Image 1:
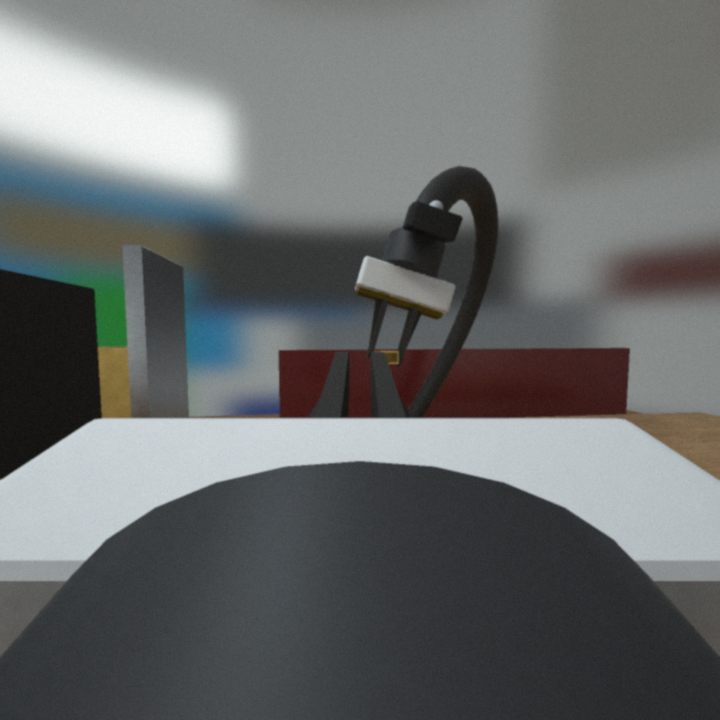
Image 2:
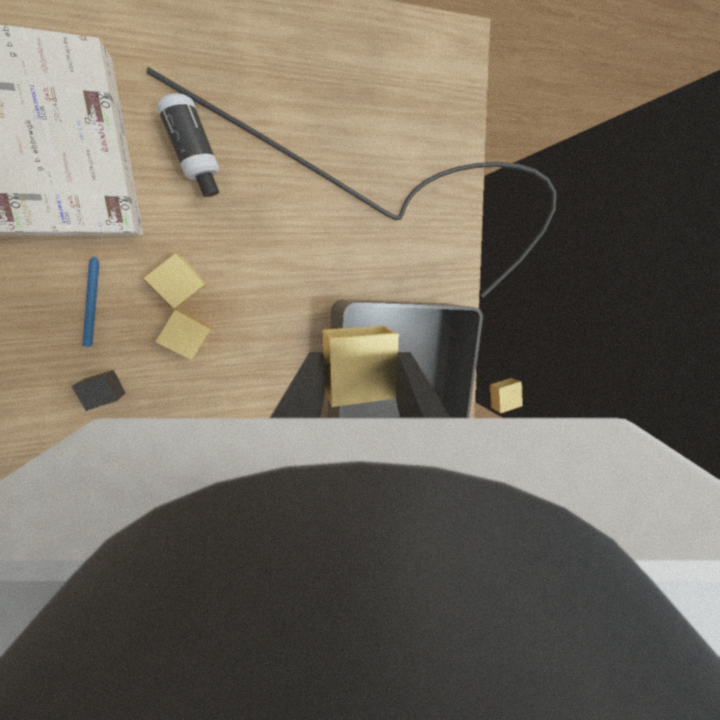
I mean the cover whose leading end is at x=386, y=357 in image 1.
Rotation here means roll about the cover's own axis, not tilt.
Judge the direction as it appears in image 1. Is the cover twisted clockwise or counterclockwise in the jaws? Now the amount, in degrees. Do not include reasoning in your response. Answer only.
counterclockwise, 17 degrees

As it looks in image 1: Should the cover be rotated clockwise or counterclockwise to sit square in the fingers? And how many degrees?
clockwise, 17 degrees

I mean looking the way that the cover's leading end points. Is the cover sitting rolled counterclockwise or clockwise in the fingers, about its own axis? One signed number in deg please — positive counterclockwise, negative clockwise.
-17

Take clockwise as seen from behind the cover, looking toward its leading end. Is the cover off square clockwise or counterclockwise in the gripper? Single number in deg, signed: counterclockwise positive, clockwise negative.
-17
